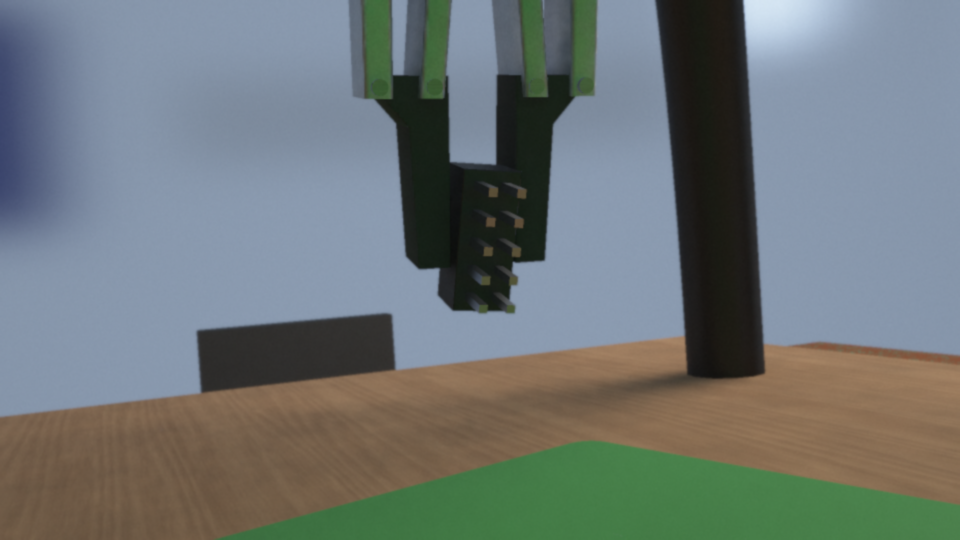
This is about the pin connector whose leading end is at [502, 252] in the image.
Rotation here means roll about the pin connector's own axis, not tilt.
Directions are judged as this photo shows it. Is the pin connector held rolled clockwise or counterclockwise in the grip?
clockwise

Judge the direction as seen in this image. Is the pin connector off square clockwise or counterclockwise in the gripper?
clockwise

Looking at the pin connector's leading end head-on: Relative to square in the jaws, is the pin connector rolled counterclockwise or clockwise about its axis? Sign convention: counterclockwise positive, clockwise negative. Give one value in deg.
-5

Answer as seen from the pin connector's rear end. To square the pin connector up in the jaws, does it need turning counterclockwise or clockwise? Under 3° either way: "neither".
clockwise
